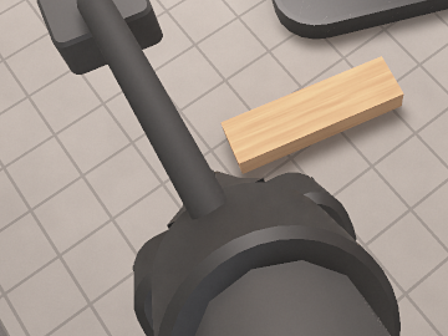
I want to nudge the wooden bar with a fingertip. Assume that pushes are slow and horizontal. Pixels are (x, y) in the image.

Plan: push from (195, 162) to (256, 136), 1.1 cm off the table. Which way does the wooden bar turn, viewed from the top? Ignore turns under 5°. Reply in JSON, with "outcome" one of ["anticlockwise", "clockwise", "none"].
{"outcome": "none"}
